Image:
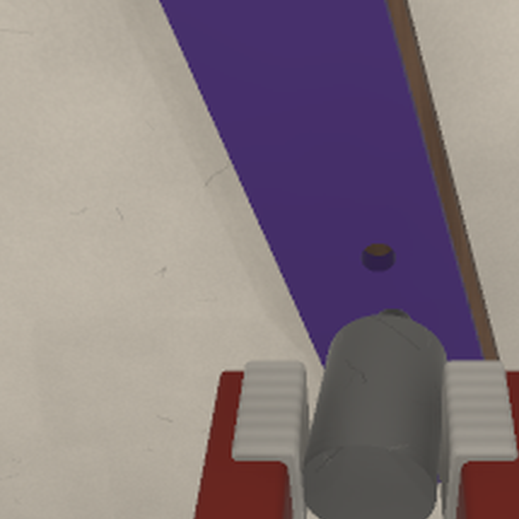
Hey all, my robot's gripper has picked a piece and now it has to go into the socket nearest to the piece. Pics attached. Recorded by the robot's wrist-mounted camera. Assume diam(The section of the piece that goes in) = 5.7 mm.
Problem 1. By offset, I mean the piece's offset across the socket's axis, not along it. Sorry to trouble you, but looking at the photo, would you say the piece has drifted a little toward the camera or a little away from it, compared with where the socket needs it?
toward

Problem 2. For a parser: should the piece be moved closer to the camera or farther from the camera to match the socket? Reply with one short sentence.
It should be moved farther from the camera.

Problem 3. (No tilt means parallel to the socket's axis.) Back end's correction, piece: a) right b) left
a
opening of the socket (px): (378, 257)
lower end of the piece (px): (393, 323)
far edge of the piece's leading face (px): (393, 338)
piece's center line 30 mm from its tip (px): (370, 475)
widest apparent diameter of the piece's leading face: 39 px
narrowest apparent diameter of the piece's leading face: 30 px
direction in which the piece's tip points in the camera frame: [0.11, -0.69, 0.71]
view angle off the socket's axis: 35 degrees
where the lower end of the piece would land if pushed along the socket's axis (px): (391, 232)
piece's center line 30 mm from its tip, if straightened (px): (397, 477)
